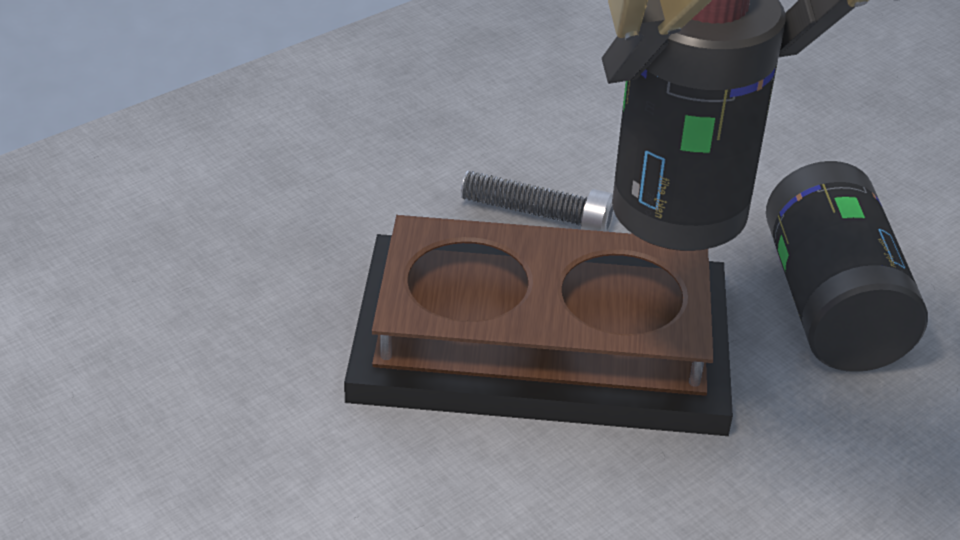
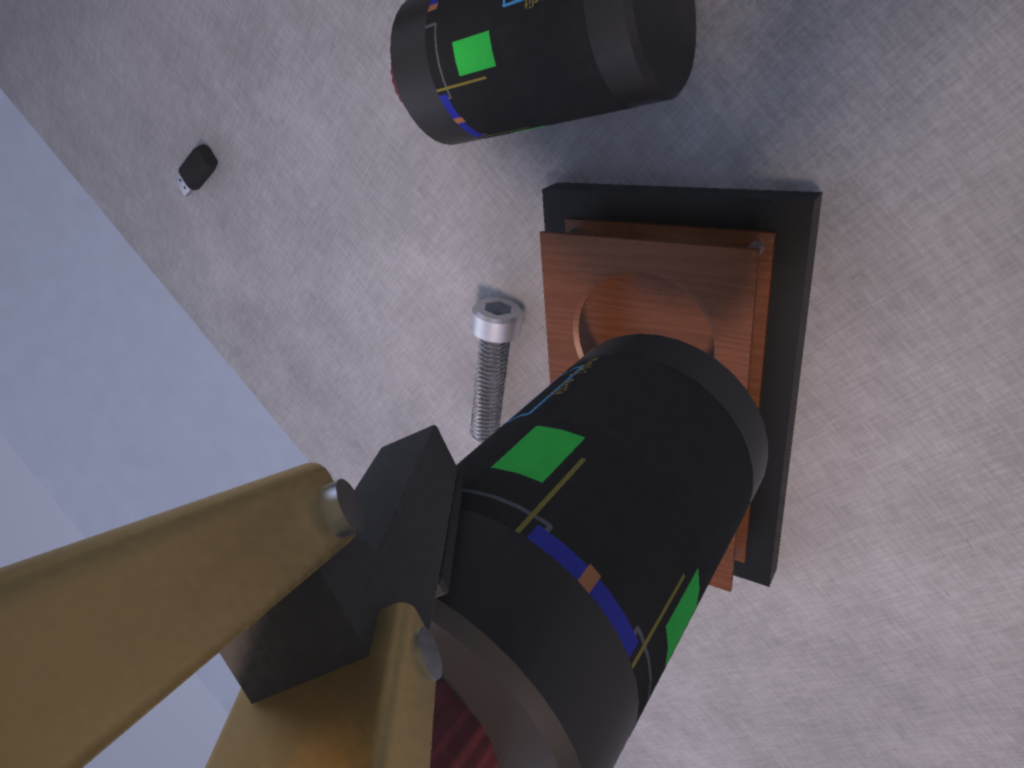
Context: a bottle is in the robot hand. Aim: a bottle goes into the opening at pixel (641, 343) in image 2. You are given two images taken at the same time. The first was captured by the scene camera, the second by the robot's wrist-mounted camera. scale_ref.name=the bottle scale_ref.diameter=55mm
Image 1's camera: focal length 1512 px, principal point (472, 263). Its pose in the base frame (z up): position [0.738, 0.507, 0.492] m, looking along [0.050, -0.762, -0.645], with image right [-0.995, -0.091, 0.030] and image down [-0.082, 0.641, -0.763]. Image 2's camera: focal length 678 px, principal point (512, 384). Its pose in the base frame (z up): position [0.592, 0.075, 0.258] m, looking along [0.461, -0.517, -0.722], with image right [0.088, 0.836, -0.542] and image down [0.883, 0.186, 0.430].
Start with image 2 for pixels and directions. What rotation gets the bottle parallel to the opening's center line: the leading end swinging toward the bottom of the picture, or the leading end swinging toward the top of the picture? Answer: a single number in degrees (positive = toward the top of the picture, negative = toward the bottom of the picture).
0

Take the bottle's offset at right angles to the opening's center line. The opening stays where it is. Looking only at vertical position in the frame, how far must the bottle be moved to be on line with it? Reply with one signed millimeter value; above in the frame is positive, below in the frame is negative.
-20.3 mm

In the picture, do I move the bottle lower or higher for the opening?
Move it lower in the picture.
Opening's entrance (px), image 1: (622, 291)
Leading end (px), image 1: (679, 210)
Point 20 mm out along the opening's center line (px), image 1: (626, 257)
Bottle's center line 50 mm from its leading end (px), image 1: (694, 108)
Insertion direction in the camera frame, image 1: [-0.03, 0.76, 0.65]
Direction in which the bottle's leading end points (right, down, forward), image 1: [-0.03, 0.76, 0.65]
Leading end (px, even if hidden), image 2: (660, 429)
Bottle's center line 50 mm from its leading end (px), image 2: (567, 545)
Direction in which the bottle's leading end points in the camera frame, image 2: [0.54, -0.43, 0.72]
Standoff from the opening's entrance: 79.6 mm
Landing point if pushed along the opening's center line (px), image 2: (749, 318)
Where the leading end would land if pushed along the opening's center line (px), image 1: (657, 353)
